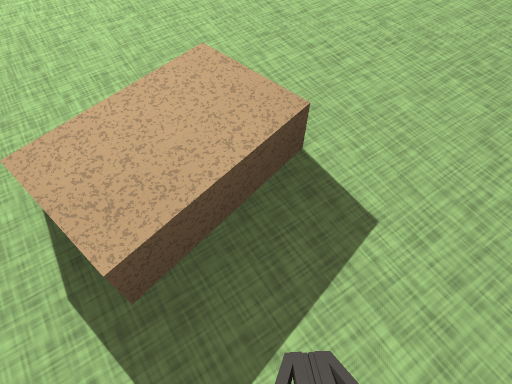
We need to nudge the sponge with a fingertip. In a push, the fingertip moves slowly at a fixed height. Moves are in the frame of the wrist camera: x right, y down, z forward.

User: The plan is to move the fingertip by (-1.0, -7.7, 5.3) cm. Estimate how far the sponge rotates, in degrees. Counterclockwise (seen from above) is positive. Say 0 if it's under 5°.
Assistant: 17

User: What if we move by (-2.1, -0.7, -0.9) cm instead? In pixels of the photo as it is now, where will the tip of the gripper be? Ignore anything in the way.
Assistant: (228, 347)

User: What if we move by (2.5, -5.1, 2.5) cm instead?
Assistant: (367, 176)
